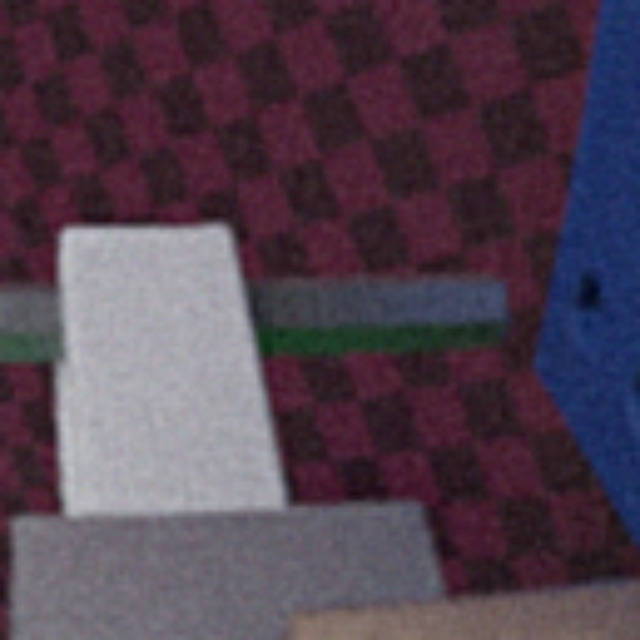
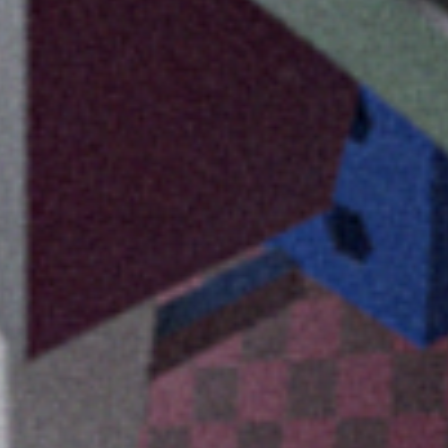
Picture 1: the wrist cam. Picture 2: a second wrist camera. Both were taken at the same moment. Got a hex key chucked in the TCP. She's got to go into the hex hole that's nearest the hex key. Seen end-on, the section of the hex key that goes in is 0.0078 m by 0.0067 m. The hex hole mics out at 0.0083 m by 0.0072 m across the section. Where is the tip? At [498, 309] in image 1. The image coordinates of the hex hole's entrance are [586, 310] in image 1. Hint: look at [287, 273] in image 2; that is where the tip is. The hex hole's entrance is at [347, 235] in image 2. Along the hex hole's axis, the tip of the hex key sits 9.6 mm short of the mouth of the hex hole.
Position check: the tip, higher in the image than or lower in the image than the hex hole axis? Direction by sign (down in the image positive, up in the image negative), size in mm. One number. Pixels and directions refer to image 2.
0.6
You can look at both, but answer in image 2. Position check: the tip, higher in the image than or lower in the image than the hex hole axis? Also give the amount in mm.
lower, 0.6 mm
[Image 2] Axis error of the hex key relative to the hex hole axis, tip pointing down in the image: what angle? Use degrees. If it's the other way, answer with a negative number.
1
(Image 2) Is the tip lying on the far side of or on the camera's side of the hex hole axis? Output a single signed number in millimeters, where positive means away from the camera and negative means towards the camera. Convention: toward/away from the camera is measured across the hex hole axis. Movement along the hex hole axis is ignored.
0.5
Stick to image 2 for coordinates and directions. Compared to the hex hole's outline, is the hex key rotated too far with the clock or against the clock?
with
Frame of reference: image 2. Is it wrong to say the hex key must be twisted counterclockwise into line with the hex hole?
No
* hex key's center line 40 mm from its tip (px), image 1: [102, 320]
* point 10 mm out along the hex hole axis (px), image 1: [497, 312]
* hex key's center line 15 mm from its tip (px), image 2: [185, 327]
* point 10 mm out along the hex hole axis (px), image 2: [284, 269]
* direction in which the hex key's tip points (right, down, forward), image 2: [0.84, -0.45, 0.30]
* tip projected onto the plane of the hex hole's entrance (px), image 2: [348, 240]
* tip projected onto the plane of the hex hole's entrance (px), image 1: [584, 307]
